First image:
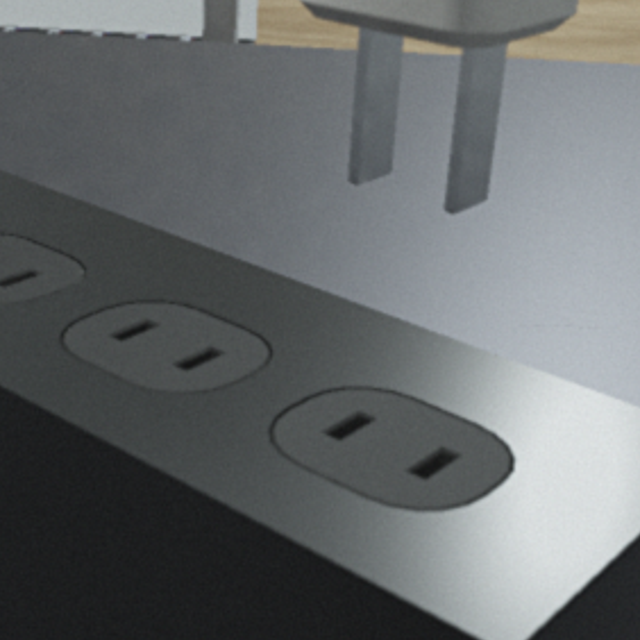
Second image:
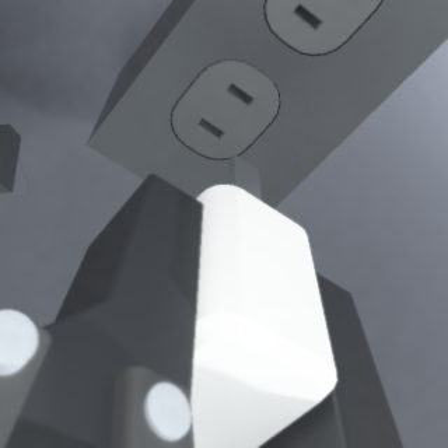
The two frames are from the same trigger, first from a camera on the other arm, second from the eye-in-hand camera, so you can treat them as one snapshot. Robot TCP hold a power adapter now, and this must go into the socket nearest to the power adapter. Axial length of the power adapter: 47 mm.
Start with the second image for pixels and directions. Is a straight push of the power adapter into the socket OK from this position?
Yes. It's lined up and straight, so guide it straight in.
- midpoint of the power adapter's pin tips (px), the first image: (416, 193)
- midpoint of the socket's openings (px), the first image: (390, 443)
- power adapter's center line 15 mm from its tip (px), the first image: (430, 54)
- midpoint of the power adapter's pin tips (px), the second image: (225, 183)
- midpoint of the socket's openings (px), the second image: (224, 112)
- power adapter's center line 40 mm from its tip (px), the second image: (225, 354)
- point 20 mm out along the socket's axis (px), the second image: (225, 153)
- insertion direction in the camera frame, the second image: [0.00, -0.46, 0.89]
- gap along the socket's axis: 31.9 mm
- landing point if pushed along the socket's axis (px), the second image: (224, 112)
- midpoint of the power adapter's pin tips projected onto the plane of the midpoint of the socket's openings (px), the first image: (390, 443)
